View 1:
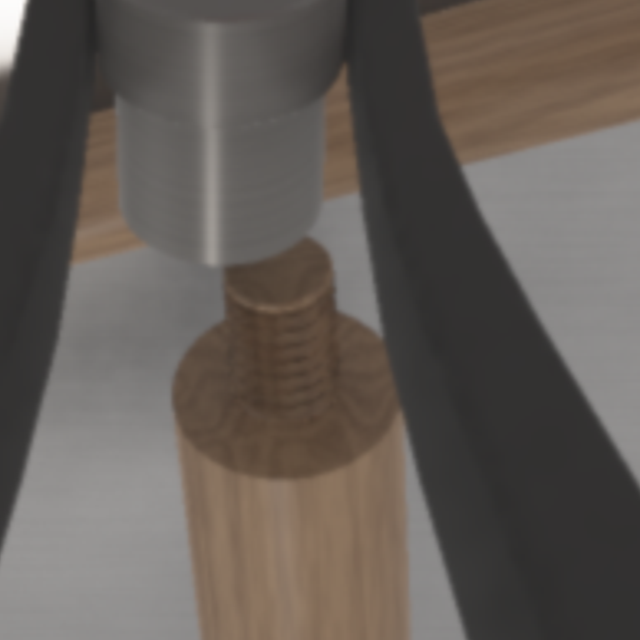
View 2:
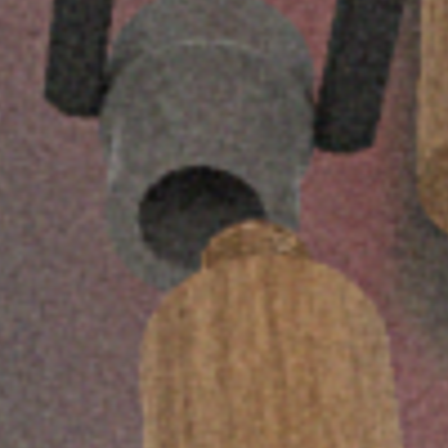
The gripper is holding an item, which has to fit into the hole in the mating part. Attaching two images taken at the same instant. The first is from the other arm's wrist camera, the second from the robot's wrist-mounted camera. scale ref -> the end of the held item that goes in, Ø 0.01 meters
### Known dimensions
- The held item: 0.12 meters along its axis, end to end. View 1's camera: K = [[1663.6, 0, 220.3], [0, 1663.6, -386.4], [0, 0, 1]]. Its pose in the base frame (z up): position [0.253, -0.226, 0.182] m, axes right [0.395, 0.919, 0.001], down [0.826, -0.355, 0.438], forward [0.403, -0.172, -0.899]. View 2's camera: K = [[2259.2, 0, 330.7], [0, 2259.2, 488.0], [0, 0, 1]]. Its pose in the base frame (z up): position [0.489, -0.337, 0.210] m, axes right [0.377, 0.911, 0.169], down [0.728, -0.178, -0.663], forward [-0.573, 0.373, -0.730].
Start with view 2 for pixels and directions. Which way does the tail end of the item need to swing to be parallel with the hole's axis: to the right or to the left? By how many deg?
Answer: Left, 4°
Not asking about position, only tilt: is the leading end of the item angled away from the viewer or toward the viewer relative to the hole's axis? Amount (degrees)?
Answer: 0°
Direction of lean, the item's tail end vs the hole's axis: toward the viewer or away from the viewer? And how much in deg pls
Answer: 0°
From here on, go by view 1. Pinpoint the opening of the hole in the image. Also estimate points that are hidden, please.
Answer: [220, 193]
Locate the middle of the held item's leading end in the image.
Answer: [277, 265]
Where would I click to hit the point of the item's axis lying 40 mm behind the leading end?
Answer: [304, 614]
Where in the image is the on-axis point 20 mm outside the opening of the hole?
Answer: [220, 378]
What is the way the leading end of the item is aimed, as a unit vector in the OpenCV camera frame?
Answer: [-0.07, -0.94, -0.32]
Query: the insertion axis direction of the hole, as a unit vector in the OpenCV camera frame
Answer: [0.00, -0.94, -0.34]
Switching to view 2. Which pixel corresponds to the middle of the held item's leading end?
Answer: [255, 265]
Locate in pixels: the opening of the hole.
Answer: [201, 220]
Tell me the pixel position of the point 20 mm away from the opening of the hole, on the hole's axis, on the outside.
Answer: [192, 358]
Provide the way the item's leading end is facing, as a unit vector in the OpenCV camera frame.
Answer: [-0.08, -0.66, 0.75]
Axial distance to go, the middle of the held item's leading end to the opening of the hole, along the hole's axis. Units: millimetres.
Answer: 7 mm
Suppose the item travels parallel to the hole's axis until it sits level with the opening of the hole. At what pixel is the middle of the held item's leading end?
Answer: [257, 220]
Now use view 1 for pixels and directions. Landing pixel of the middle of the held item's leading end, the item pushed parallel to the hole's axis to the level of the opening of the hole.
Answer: [278, 199]
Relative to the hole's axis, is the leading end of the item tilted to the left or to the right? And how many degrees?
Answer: Left, 4°
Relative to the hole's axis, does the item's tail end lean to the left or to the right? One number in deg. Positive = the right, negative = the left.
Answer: 4
